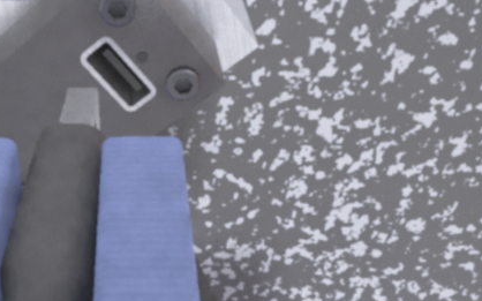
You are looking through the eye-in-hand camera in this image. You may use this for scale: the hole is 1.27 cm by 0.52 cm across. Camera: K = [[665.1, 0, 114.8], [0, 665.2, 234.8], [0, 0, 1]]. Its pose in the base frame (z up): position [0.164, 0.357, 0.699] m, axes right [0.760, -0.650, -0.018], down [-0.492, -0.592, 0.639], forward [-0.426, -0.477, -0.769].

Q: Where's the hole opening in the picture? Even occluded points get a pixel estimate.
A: (118, 75)
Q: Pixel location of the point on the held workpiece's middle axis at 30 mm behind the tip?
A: (56, 258)
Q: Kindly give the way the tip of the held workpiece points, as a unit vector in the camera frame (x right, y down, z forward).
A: [0.08, -0.68, 0.73]
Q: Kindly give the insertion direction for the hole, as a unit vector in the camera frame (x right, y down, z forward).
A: [0.02, -0.64, 0.77]
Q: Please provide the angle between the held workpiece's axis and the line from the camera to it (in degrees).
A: 33.9°
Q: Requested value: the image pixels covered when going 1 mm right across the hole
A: 5.6
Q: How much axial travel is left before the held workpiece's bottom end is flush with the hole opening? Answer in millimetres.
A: 19.6 mm
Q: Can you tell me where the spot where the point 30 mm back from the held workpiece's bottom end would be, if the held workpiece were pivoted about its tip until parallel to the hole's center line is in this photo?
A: (72, 248)
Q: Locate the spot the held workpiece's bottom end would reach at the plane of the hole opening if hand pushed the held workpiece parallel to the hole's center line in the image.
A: (91, 65)
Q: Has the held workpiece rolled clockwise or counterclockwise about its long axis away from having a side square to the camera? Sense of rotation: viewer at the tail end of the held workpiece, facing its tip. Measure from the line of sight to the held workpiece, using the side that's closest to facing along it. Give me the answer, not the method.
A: counterclockwise
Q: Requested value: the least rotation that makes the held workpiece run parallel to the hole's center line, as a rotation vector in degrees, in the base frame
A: [0, 5, 0]
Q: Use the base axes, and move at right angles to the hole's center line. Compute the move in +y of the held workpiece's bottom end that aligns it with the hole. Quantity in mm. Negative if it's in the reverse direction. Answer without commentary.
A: -4.7
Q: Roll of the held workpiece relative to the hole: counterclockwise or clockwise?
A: clockwise
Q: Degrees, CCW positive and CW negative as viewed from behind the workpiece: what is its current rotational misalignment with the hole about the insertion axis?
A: -39.4°
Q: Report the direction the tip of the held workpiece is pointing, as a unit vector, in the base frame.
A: [0.08, 0.00, -1.00]
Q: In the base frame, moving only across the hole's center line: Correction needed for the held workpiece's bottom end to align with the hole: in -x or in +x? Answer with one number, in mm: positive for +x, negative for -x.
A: 2.5
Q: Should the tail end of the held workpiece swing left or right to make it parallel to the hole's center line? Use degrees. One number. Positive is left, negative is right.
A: -3.5
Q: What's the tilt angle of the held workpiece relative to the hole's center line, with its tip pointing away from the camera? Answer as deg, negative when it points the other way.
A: -3.4
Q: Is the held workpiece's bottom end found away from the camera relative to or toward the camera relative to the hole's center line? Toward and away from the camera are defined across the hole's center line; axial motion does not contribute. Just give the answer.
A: toward
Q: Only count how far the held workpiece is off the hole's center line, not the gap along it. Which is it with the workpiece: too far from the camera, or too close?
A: Too close to the camera, 1.6 mm.
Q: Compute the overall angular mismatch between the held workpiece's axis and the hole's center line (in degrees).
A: 4.8°
